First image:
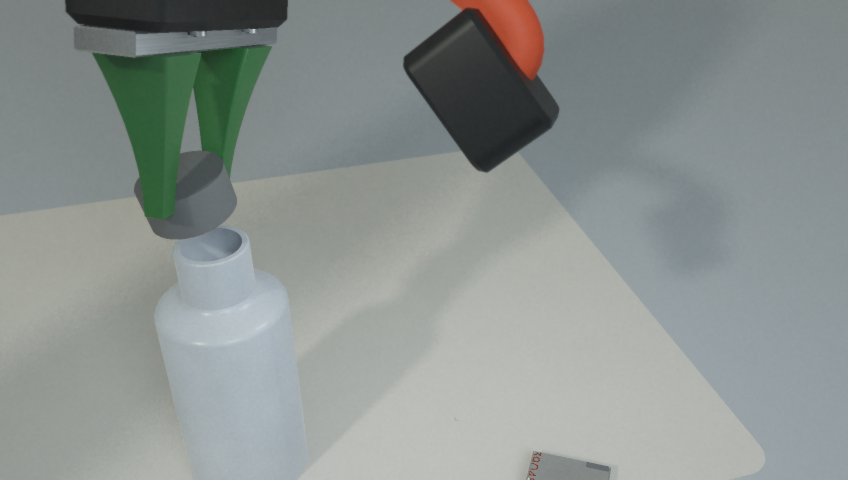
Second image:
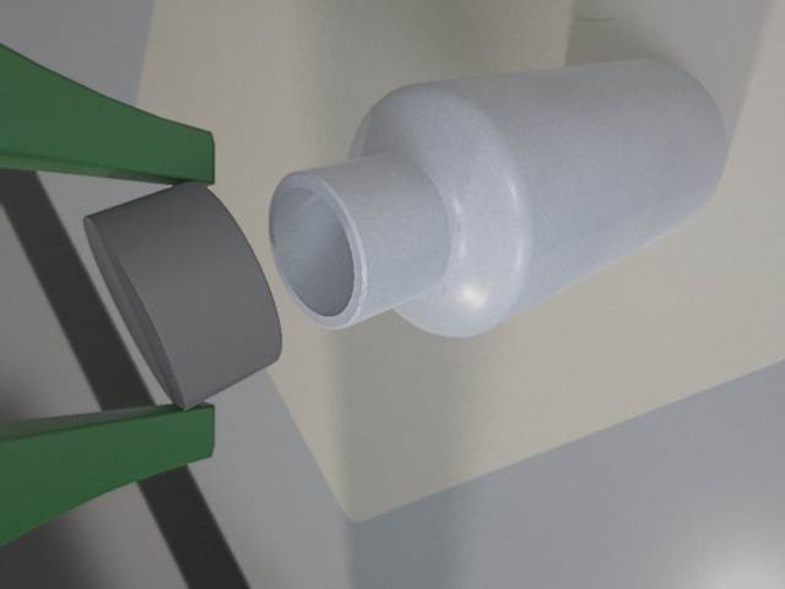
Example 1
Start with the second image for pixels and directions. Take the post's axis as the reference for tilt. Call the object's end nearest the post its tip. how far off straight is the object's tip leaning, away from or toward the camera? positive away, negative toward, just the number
-9°

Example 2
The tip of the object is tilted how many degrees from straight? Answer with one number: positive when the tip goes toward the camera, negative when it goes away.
+9°

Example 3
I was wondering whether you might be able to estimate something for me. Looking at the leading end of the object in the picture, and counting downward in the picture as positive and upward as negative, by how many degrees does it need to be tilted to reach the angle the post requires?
+6°

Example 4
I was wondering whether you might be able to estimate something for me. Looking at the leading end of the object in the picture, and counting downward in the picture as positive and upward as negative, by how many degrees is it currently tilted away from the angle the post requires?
-6°

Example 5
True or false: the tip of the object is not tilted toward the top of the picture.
False

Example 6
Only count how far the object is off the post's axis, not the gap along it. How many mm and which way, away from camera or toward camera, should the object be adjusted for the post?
3.6 mm toward the camera.

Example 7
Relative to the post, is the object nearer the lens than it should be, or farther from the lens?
Farther
